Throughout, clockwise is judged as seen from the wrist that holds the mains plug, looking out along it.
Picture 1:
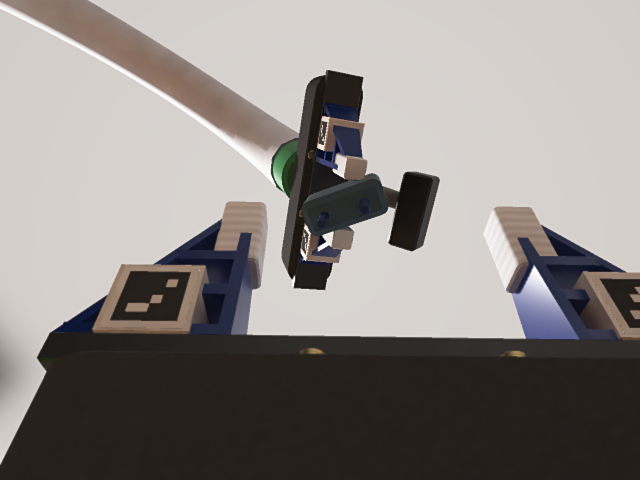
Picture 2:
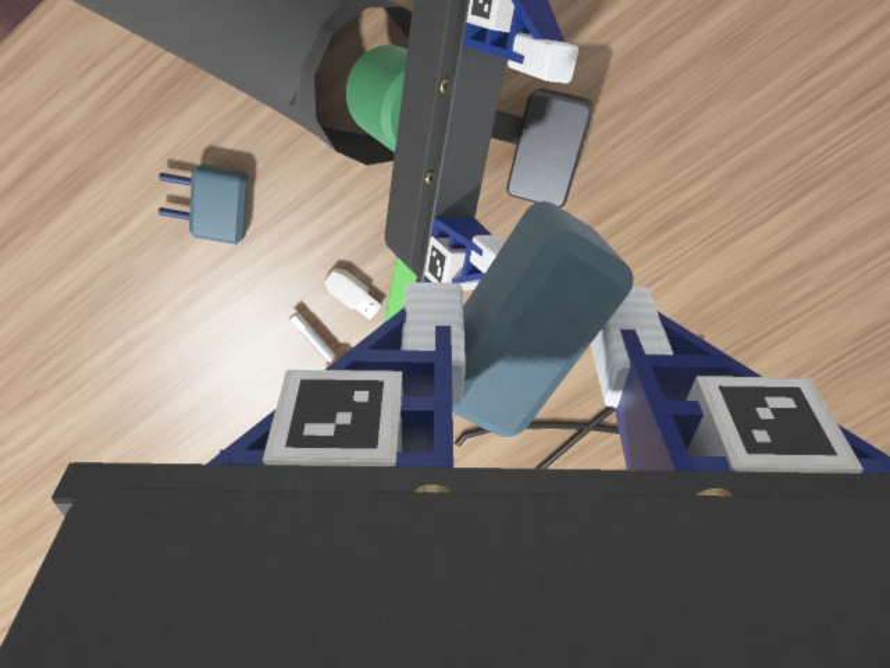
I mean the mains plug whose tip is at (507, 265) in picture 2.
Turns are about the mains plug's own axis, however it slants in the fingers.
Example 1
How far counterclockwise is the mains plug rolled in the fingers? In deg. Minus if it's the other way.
-30

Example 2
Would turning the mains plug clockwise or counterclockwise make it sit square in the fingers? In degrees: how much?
Counterclockwise, 30°
